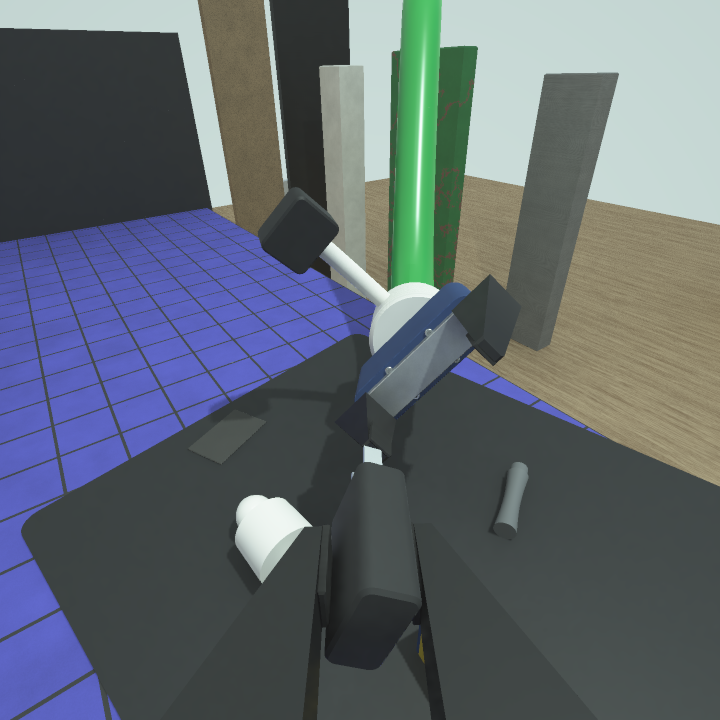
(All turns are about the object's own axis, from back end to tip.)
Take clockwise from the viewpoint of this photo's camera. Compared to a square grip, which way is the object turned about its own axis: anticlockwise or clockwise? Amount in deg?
21 degrees clockwise
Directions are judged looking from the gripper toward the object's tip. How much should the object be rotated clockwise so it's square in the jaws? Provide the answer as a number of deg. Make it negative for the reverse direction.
-21
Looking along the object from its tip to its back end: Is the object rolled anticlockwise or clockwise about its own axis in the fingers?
anticlockwise
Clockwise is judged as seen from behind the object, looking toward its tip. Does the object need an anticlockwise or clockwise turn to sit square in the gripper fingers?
anticlockwise
